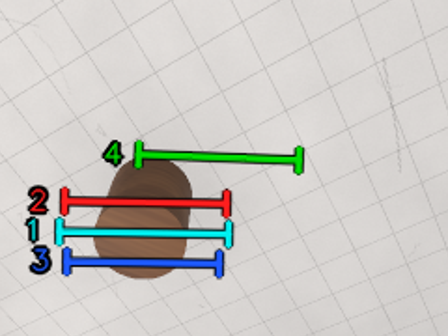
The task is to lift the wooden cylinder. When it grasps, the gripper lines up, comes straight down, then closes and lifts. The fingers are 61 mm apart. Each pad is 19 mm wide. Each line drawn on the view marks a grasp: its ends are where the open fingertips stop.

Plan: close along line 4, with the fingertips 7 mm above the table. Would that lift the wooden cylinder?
No.
